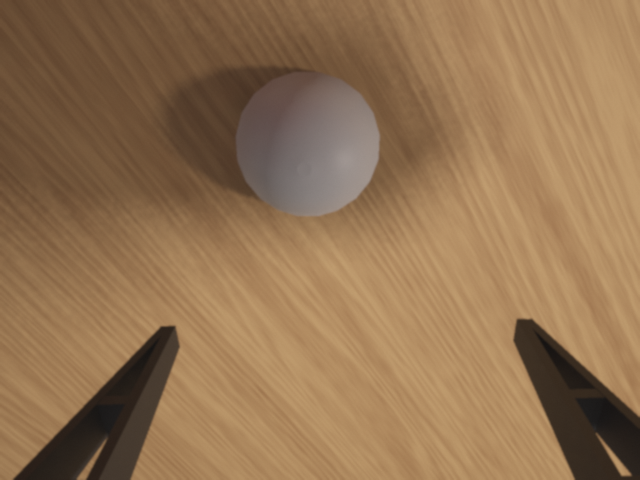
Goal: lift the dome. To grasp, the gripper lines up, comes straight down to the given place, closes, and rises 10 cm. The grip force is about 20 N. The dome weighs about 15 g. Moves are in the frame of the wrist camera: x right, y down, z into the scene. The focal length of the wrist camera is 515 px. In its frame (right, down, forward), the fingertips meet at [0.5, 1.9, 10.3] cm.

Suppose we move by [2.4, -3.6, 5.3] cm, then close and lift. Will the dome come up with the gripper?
No
